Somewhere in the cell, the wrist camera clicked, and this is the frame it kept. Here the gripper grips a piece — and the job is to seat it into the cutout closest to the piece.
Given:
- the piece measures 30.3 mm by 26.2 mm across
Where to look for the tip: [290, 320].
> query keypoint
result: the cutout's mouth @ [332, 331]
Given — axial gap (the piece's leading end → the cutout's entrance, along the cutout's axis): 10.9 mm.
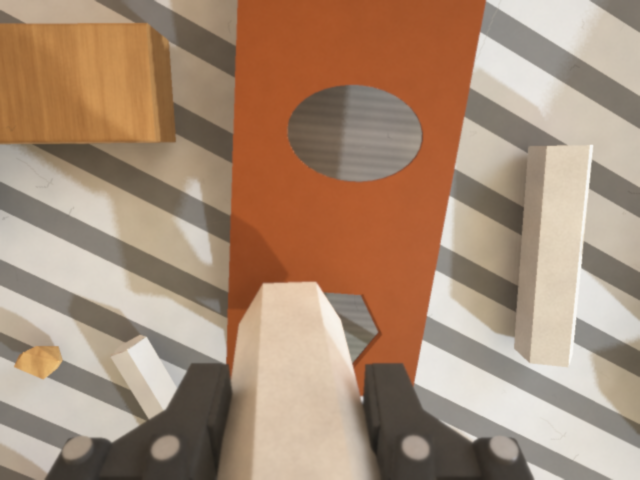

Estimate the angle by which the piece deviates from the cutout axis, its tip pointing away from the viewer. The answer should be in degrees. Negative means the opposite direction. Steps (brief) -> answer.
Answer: Tip at [290, 320]
50 mm back along its center line: [297, 451]
If it were straight, that would be at [280, 444]
The difference has a component of 8.0 px away from the viewer
At about 4.06 px/mm, that's 8.0 / 4.06 = 2.0 mm
Its tail end leans asin(2.0 / 50) = 2° that way, so its tip points toward the viewer
=> -2

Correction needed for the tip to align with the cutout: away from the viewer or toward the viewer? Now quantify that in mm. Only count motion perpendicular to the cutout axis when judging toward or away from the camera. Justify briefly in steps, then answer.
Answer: Tip at [290, 320], cutout at [332, 331]
Gap along the axis ≈ 10.9 mm
Pushed straight in, it lands at [291, 304]
Its miss has a component of 27.7 px toward the viewer
Scale that way ≈ 2.73 px/mm
Offset = 27.7 / 2.73 = 10.1 mm
=> away, 10.1 mm

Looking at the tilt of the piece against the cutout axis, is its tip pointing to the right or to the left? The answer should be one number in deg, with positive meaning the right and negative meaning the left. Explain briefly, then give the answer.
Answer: Tip at [290, 320]
50 mm back along its center line: [297, 451]
If it were straight, that would be at [280, 444]
The difference has a component of 17.6 px to the right
At about 5.08 px/mm, that's 17.6 / 5.08 = 3.5 mm
Its tail end leans asin(3.5 / 50) = 4° that way, so its tip points to the left
=> -4

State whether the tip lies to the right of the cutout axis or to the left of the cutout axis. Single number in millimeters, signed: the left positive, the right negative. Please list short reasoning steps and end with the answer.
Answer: Tip at [290, 320], cutout at [332, 331]
Gap along the axis ≈ 10.9 mm
Pushed straight in, it lands at [291, 304]
Its miss has a component of 40.9 px to the left
Scale that way ≈ 3.06 px/mm
Offset = 40.9 / 3.06 = 13.4 mm
=> 13.4

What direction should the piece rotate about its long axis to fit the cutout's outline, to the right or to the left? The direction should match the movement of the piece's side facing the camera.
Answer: right

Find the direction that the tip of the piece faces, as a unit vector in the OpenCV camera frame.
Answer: [-0.09, -0.35, 0.93]

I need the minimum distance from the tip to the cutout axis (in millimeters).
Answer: 16.8 mm
